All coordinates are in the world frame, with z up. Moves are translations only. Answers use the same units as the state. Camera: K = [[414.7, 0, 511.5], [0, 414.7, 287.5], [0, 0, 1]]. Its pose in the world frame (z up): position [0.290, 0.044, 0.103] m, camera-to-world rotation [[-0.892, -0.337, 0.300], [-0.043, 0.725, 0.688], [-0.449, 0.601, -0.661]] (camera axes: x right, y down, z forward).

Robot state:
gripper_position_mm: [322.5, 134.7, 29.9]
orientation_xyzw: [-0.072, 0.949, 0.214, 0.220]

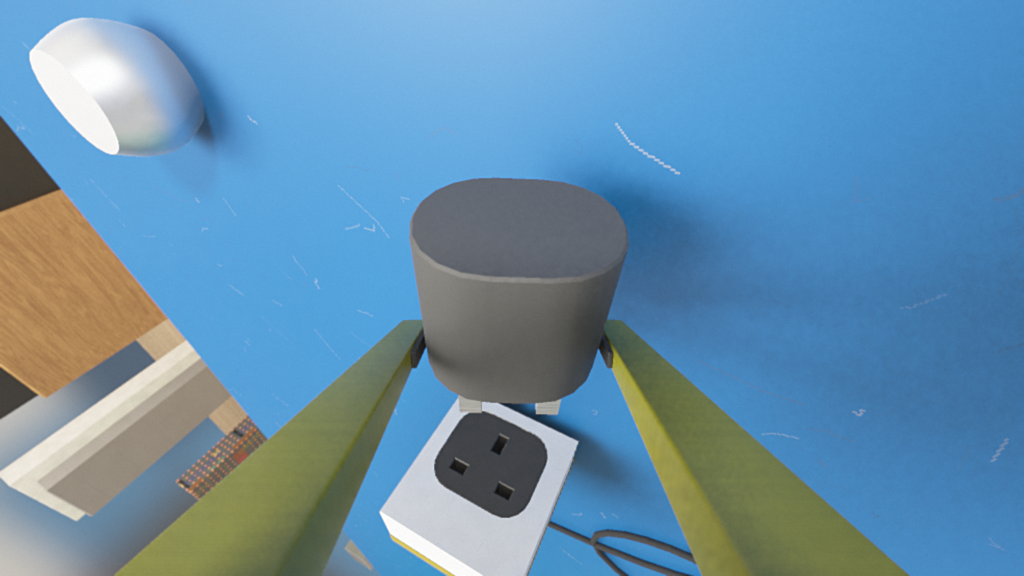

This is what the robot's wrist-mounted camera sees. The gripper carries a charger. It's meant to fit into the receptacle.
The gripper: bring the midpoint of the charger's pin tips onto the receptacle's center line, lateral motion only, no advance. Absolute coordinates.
[330.0, 134.7, 25.9]
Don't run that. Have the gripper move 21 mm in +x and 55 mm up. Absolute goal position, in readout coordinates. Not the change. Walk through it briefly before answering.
Now at [322.5, 134.7, 29.9]
Move by [21.0, 0.0, 55.0]
x: 322.5 + 21.0 = 343.5
y: 134.7 + 0.0 = 134.7
z: 29.9 + 55.0 = 84.9
Final answer: [343.5, 134.7, 84.9]
